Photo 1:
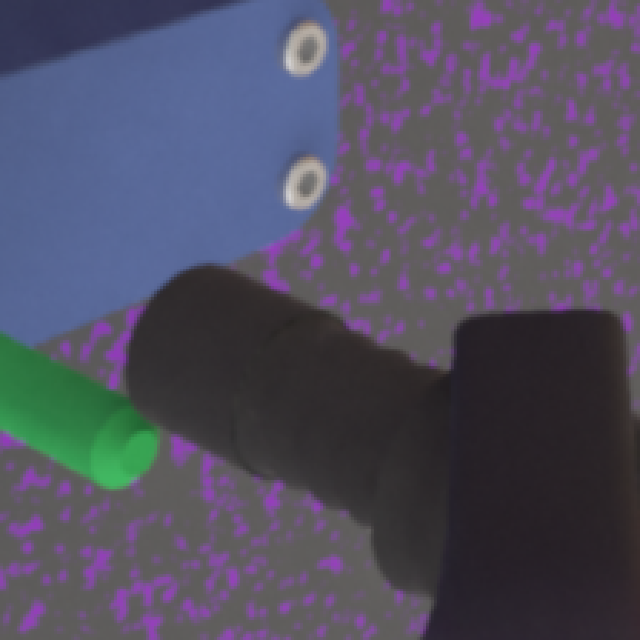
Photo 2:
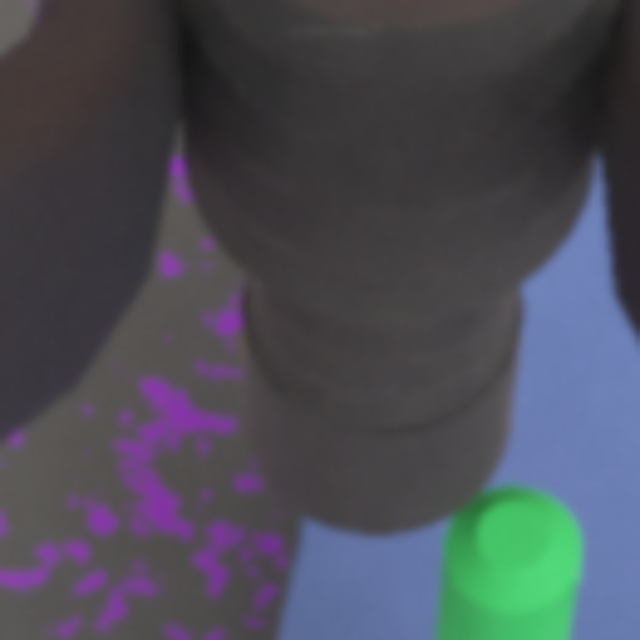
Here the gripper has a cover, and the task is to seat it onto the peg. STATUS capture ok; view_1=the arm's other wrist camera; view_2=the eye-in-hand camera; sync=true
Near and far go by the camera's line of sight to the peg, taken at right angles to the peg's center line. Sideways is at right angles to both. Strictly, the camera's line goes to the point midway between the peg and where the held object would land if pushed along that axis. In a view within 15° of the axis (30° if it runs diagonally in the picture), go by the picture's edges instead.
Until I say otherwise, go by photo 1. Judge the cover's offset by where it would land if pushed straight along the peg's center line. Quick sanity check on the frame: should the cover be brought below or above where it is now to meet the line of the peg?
Below
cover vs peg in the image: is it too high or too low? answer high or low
high
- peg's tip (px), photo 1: [139, 453]
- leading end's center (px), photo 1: [187, 343]
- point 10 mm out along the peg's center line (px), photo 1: [251, 513]
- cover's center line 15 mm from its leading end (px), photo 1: [362, 428]
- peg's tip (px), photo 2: [514, 535]
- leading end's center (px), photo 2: [378, 417]
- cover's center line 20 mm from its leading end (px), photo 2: [389, 174]
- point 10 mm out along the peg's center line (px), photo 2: [527, 427]
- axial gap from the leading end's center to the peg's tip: 0.1 mm
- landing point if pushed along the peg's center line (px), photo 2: [378, 418]
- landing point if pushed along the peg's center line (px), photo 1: [185, 342]
